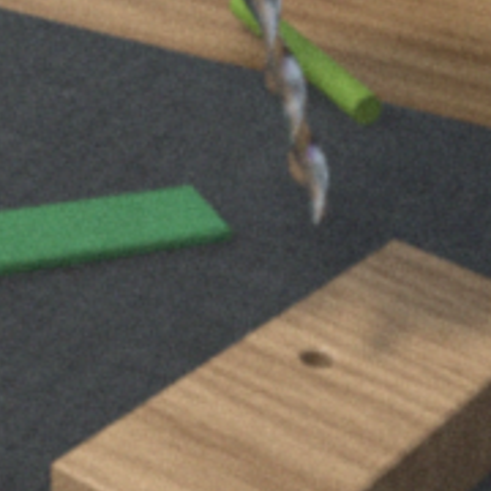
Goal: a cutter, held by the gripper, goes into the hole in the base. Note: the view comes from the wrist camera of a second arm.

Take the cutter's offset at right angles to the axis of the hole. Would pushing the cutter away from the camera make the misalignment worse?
No
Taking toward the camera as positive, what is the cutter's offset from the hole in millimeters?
9.1 mm
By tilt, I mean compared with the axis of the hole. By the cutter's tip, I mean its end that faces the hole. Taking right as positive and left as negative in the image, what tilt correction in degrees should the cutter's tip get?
-20°
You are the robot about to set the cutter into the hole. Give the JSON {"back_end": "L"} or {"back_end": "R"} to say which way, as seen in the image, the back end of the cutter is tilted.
{"back_end": "L"}
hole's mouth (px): [318, 357]
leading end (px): [320, 213]
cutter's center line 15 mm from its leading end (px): [290, 104]
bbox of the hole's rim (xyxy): [300, 347, 335, 366]
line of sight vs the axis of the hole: 57°
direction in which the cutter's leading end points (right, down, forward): [0.25, 0.81, 0.53]
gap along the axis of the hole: 27.1 mm
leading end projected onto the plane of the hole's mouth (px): [298, 391]
